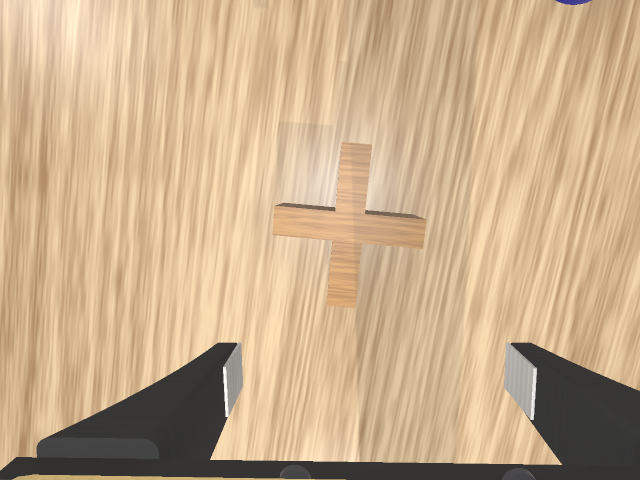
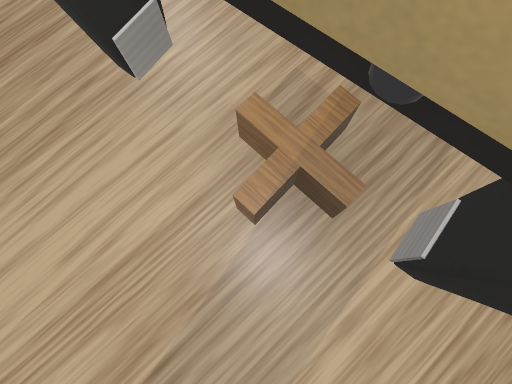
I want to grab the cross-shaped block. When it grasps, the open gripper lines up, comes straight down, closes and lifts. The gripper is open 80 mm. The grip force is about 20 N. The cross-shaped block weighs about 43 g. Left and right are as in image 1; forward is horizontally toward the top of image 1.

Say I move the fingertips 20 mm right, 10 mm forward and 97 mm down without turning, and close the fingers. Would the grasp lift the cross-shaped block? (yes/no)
yes
